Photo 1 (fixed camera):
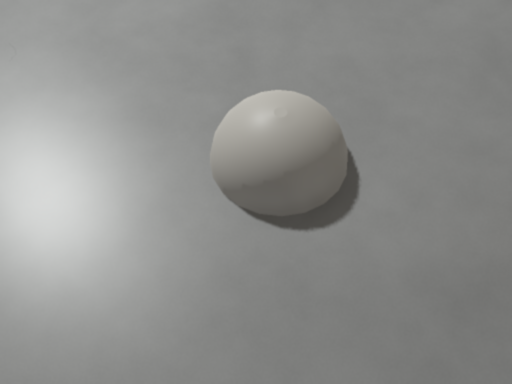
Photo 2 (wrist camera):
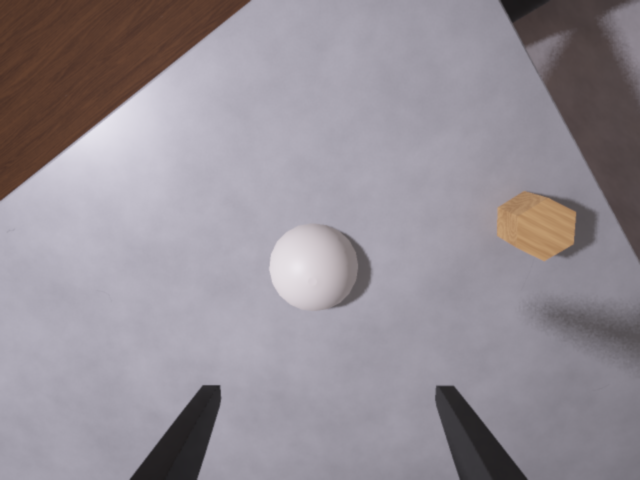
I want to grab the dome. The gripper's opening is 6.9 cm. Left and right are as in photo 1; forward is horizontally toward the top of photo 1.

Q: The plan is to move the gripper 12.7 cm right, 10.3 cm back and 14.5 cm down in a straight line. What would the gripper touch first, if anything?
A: Nothing
